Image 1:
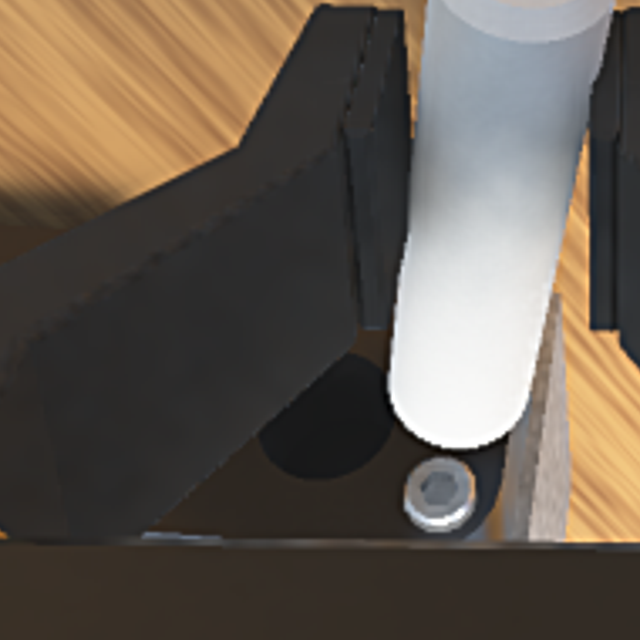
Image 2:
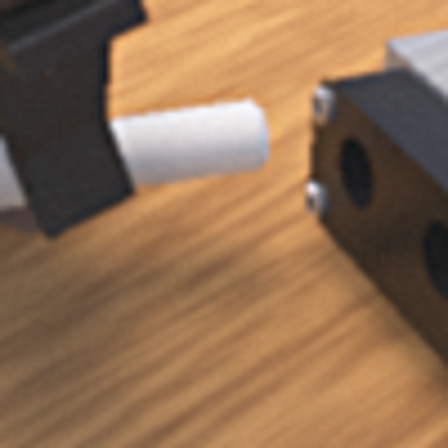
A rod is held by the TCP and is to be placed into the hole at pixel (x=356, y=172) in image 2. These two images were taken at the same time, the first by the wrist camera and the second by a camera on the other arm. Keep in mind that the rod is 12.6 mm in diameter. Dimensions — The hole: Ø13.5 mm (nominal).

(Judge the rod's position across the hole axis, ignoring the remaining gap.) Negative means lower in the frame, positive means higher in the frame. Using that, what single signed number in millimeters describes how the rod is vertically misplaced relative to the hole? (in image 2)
+10 mm
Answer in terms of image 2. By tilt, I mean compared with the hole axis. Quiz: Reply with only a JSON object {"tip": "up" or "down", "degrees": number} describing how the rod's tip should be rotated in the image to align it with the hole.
{"tip": "up", "degrees": 3}
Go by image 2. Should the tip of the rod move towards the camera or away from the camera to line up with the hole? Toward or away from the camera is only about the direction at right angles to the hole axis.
Towards
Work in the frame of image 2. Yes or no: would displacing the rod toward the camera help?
Yes
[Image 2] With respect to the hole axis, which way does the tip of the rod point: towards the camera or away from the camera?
Towards
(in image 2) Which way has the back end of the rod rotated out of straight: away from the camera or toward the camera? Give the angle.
Away from the camera, 8°
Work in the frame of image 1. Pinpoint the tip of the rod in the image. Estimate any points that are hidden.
(458, 390)
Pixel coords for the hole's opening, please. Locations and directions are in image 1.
(326, 414)
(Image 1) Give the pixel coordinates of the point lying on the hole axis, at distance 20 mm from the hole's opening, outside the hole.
(297, 307)
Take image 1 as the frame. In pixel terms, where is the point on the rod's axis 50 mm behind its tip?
(515, 31)
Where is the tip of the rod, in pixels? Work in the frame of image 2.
(261, 135)
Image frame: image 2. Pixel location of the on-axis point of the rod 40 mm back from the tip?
(44, 165)
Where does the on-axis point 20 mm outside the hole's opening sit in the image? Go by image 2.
(254, 193)
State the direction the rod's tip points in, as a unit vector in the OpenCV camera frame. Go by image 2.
[0.96, -0.15, 0.23]
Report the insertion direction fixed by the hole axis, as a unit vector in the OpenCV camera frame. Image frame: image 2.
[0.91, -0.19, 0.36]
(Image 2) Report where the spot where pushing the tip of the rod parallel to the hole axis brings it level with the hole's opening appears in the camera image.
(321, 123)
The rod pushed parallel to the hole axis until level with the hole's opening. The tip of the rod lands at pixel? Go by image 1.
(467, 451)
